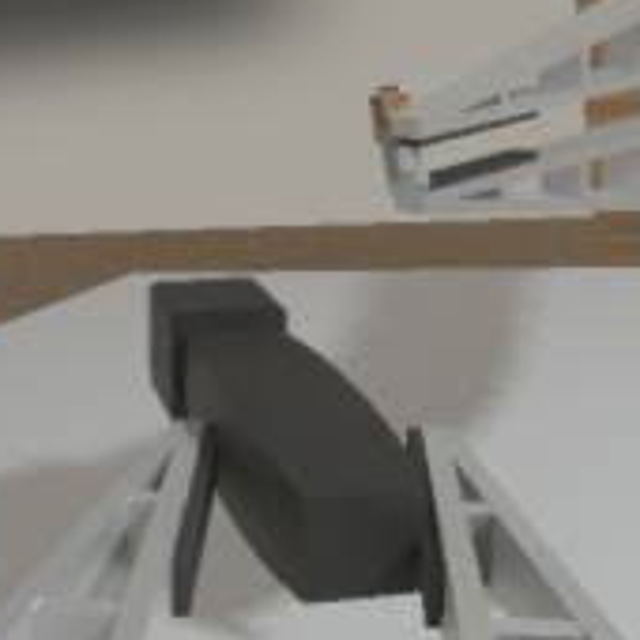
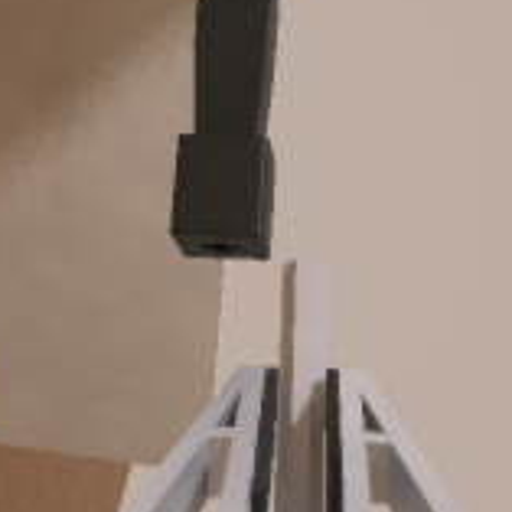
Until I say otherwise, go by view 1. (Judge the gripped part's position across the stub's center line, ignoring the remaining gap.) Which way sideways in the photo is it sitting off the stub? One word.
left
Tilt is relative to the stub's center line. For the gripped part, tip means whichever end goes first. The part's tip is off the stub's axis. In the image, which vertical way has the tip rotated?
Down
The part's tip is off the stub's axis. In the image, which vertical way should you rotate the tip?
Up
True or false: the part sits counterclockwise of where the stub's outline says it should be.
False.
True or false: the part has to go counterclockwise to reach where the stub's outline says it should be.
True.
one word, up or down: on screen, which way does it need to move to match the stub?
up
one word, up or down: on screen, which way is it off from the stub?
down
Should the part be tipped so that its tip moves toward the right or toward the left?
Its tip should move toward the right.
